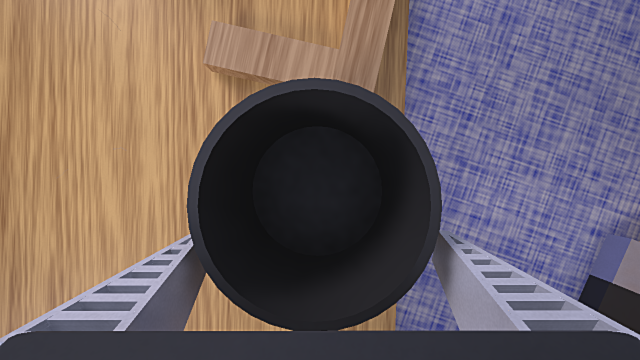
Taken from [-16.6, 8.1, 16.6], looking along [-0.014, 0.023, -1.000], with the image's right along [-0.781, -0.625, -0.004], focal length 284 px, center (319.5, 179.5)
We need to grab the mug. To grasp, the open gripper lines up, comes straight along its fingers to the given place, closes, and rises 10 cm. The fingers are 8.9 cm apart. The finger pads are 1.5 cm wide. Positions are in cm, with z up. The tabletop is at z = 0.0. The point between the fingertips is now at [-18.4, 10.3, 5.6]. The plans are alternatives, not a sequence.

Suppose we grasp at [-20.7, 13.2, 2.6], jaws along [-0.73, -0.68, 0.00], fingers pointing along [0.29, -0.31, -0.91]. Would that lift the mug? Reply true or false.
true

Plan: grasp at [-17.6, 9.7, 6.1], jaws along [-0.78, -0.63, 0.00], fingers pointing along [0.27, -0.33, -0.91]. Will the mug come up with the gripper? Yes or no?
Yes

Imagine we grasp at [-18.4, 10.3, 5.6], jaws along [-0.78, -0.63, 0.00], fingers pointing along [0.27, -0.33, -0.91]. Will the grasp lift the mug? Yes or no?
Yes
